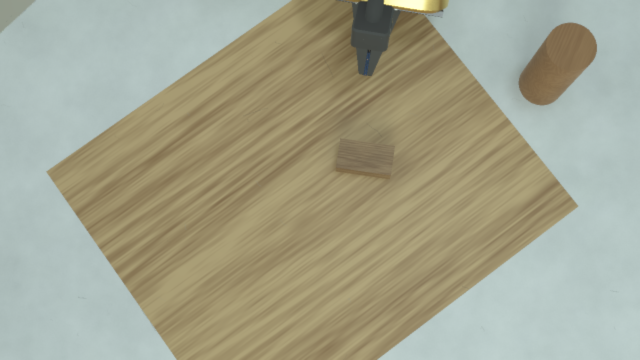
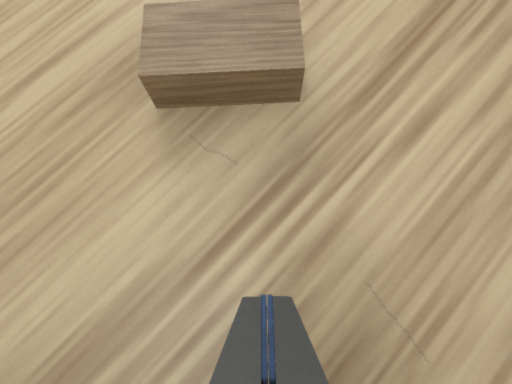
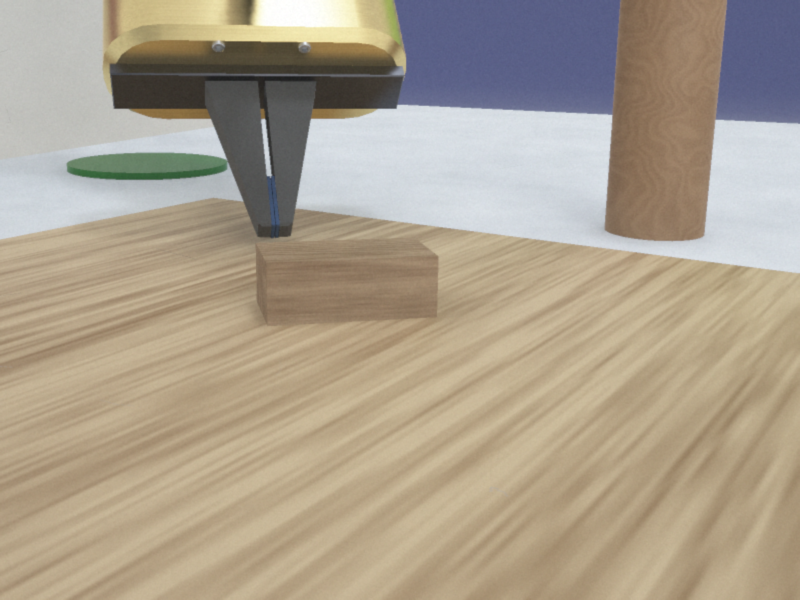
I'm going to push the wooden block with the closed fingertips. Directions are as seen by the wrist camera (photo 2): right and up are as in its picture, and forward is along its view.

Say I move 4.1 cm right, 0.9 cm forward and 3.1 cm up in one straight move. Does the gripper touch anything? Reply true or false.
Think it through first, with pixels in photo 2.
Path of the gripper's tip: (267, 305) to (404, 188)
Height above the table: 0.8 cm to 0.8 cm
Nothing is in the way.
Answer: false
